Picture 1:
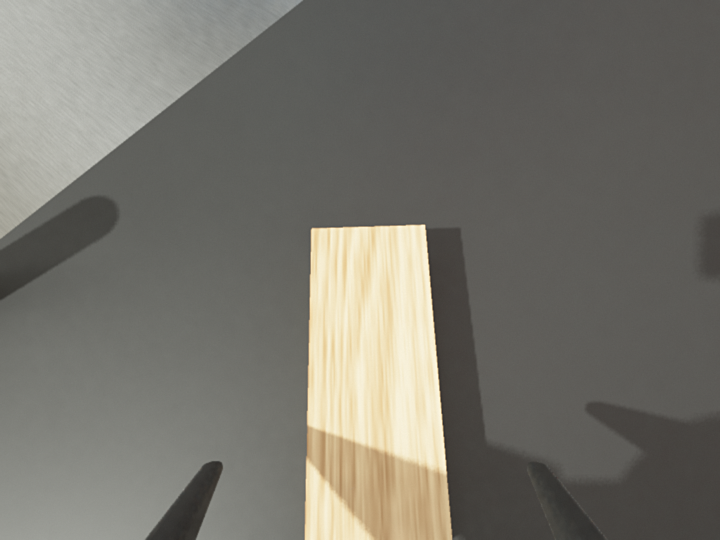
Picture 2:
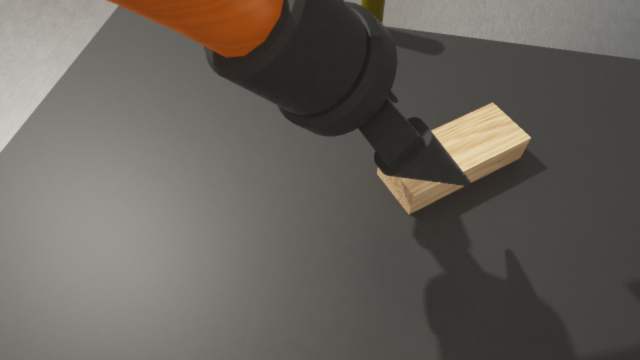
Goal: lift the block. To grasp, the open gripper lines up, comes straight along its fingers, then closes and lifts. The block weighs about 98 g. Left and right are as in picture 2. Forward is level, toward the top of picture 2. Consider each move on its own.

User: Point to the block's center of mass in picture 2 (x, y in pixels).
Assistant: (452, 156)

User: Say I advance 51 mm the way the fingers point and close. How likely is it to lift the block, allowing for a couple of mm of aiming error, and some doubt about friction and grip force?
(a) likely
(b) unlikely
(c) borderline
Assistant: a

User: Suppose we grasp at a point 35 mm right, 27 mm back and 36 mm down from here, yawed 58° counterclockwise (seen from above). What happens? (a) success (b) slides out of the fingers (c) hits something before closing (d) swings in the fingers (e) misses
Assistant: c

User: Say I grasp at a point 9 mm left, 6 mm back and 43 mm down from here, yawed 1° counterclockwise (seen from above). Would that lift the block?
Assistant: Yes

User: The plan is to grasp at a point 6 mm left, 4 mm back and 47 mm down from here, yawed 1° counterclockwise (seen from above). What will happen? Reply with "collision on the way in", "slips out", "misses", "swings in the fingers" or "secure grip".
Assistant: secure grip
